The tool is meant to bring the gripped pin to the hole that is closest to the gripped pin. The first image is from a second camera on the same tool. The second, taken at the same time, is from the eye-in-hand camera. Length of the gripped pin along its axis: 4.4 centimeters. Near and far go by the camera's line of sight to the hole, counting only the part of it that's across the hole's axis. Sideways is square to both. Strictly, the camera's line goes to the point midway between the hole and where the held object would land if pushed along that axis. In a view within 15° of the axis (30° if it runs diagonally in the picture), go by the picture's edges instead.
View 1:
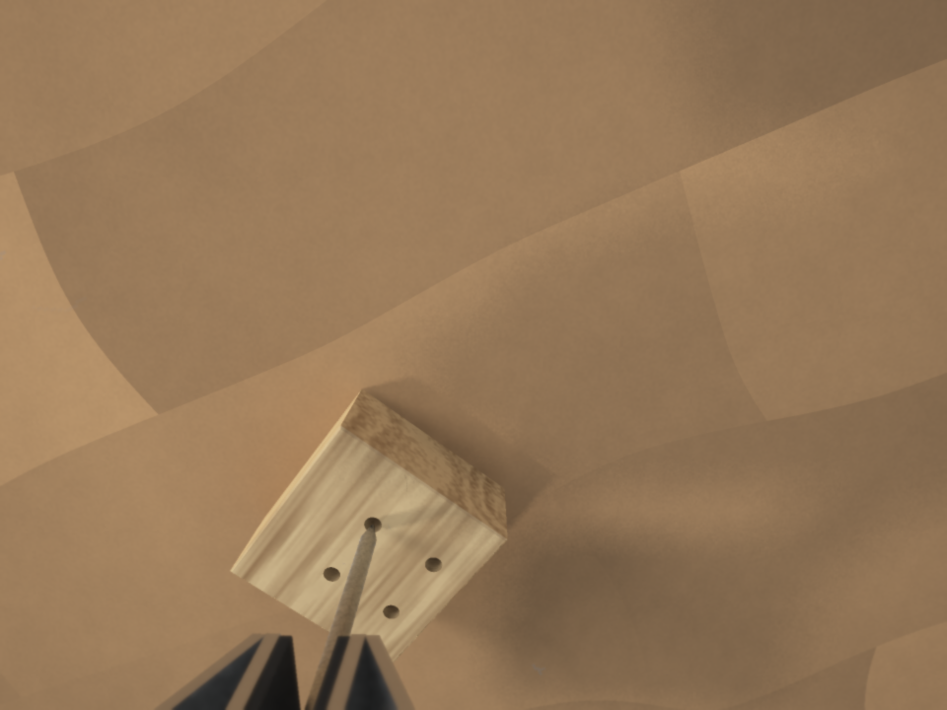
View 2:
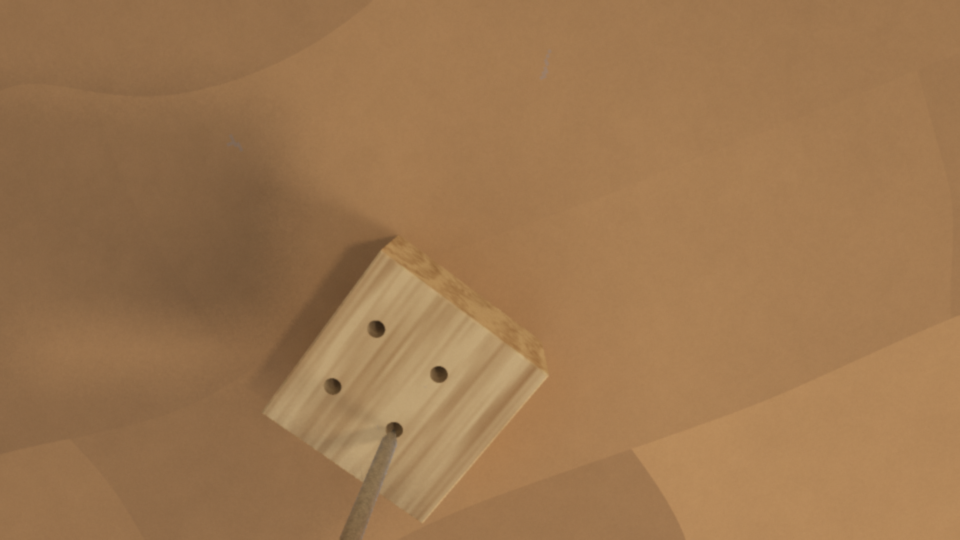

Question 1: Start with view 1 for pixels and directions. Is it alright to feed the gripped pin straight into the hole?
Yes. It's lined up and straight, so guide it straight in.
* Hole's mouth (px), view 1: (372, 524)
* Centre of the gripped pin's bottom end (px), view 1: (372, 525)
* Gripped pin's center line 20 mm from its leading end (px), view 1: (345, 616)
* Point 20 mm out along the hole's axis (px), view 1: (343, 615)
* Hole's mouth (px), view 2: (394, 429)
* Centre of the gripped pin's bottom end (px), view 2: (393, 430)
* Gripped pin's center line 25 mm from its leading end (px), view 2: (352, 533)
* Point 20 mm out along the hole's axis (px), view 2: (365, 506)
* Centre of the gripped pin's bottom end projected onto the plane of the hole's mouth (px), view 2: (394, 430)
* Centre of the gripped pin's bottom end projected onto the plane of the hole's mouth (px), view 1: (373, 524)
